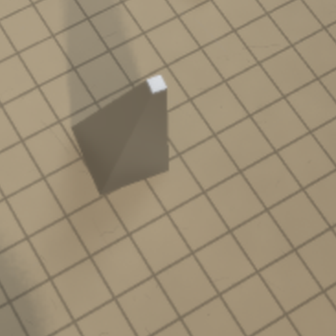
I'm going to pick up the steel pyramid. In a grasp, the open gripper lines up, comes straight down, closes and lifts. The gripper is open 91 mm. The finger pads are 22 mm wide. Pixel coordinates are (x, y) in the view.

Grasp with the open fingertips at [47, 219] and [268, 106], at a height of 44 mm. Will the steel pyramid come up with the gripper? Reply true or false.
false
